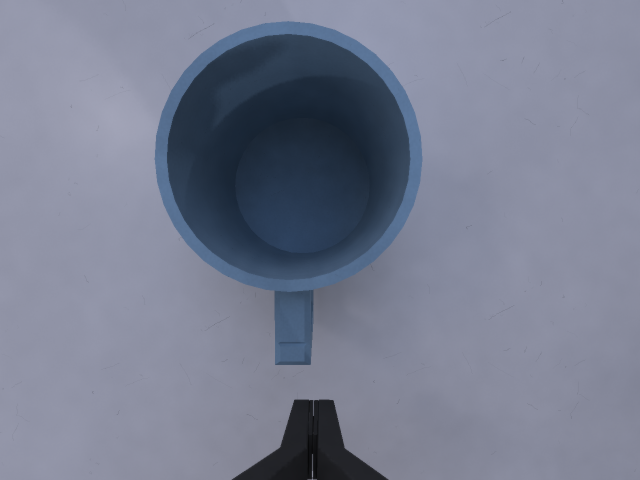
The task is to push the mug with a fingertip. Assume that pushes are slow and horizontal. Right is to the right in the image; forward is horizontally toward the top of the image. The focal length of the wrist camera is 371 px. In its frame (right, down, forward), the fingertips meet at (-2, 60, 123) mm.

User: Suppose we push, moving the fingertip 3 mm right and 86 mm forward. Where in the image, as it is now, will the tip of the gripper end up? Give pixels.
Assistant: (321, 158)

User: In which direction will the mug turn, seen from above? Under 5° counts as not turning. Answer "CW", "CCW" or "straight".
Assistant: CCW

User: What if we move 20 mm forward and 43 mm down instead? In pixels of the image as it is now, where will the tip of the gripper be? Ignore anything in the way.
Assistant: (315, 322)

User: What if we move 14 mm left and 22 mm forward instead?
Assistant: (270, 354)

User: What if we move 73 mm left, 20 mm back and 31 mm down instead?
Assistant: (141, 425)

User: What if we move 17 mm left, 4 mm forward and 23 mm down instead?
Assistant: (272, 379)
